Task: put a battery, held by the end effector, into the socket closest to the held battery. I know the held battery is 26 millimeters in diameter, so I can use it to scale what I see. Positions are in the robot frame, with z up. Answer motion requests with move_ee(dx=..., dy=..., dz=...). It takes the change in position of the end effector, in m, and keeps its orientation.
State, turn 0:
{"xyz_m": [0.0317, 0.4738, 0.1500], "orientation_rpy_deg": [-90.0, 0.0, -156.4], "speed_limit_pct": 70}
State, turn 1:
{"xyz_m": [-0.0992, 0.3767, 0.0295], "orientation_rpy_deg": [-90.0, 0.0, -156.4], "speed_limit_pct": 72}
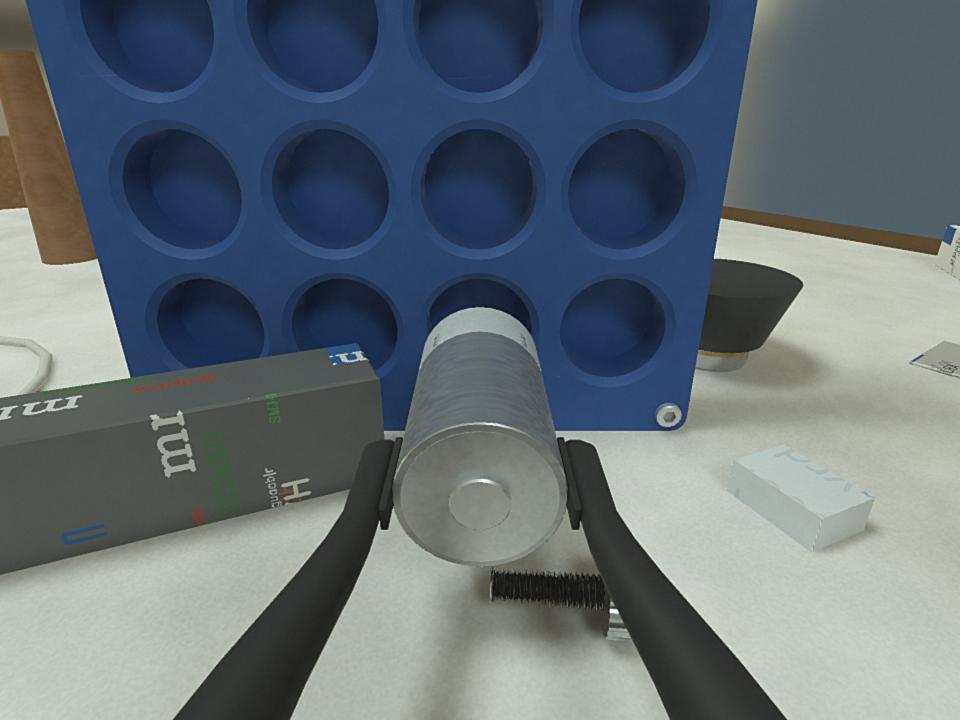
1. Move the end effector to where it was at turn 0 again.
move_ee(dx=0.1309, dy=0.0971, dz=0.1205)

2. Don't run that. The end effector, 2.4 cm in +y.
move_ee(dx=0.0000, dy=0.0240, dz=0.0000)
